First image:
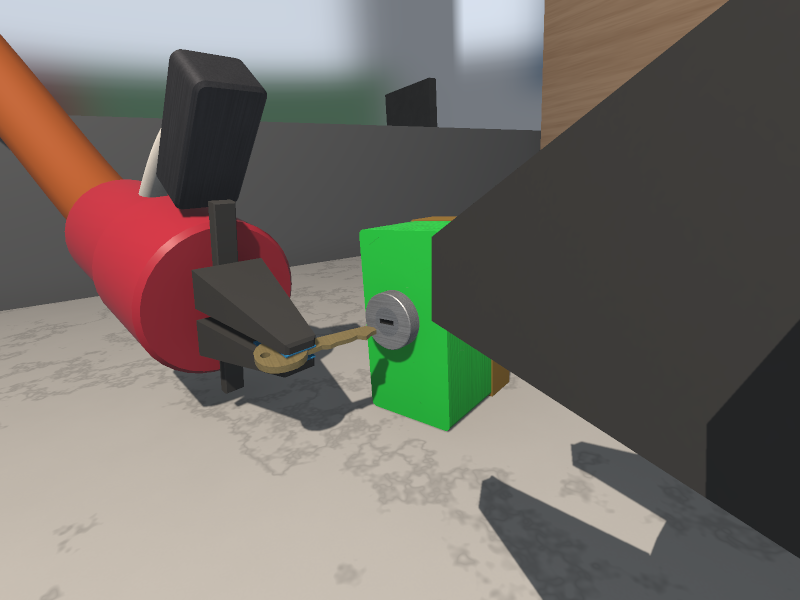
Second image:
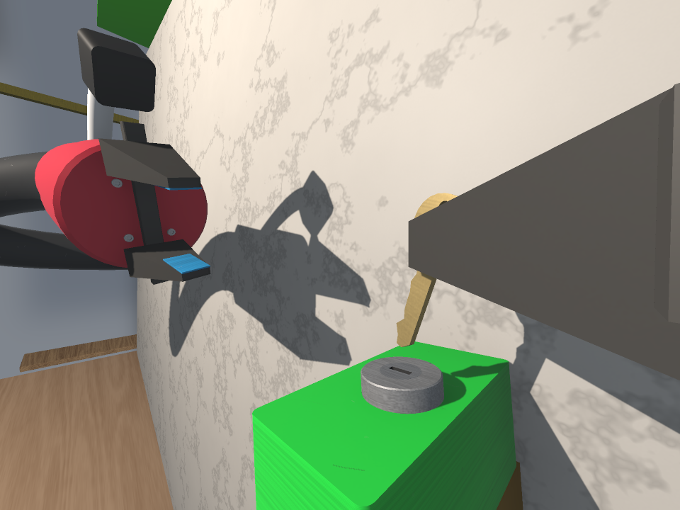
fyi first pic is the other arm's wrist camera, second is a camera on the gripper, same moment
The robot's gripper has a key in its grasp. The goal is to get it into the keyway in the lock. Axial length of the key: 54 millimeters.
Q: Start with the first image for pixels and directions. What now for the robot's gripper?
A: Tilt the key's tail end 9° down in the image and 21° towards the camera, pivoting on its tip. Turn it 13° counterclockwise, as seen from its tail end. Shift the key 1.6 mm up in the image and 0.6 mm towards the camera. Then push it straight in.
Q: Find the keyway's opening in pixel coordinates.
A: (386, 322)
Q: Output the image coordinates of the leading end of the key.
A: (375, 330)
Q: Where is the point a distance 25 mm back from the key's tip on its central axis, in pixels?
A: (323, 343)
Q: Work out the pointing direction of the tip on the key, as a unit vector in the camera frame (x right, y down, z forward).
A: [0.87, -0.20, 0.44]
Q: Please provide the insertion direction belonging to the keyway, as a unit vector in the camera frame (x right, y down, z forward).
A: [0.62, -0.24, 0.75]
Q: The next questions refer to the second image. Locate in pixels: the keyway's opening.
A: (400, 370)
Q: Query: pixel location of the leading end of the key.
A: (401, 344)
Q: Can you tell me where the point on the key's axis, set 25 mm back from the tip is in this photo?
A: (422, 280)
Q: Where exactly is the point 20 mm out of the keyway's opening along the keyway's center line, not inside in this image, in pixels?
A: (396, 313)
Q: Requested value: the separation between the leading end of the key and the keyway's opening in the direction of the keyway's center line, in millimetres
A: 8.5
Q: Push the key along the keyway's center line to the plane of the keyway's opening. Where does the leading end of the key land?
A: (402, 368)
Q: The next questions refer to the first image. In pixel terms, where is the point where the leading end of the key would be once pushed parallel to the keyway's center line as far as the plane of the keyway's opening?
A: (387, 325)
